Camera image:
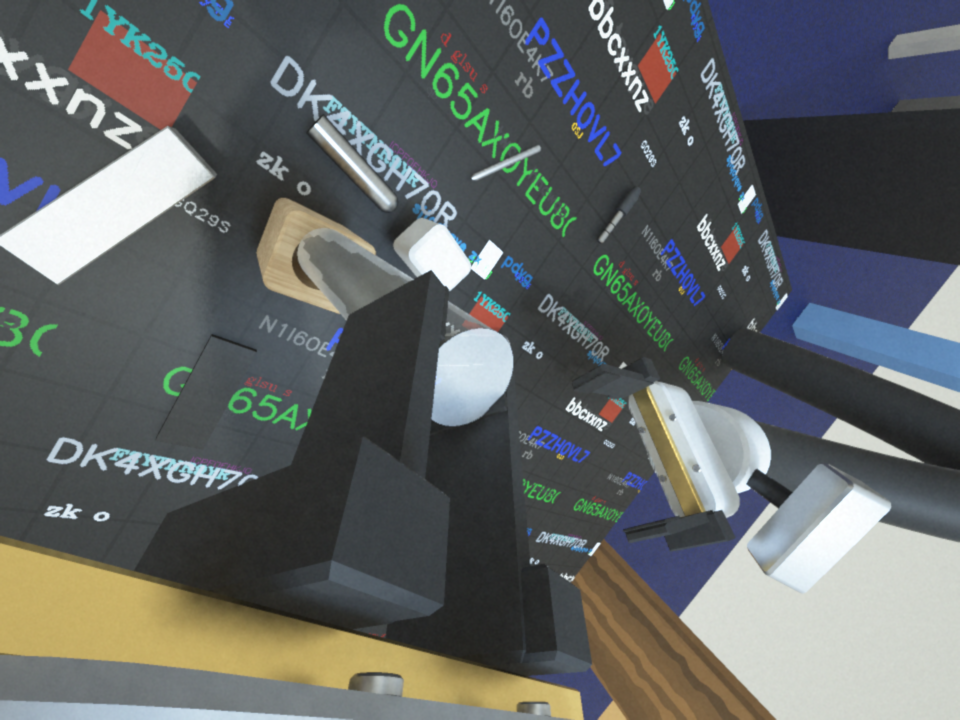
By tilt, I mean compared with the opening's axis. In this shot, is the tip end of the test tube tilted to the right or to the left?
It's tilted to the left.
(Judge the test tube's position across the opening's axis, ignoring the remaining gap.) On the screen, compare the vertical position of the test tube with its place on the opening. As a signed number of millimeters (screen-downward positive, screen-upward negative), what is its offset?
-4.2 mm
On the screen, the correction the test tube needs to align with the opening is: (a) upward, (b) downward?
(b) downward
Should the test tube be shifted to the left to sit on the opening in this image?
Yes
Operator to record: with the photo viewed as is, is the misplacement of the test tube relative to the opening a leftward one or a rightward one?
Rightward
